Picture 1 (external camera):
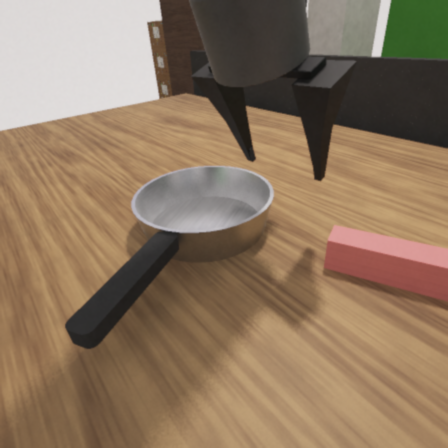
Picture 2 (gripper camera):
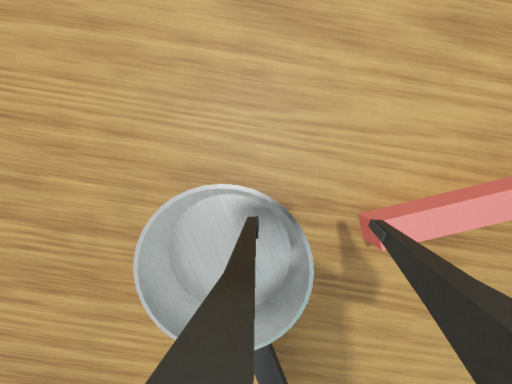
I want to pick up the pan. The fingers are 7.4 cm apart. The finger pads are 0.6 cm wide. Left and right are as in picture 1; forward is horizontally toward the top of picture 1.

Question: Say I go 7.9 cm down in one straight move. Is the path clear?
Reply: No.
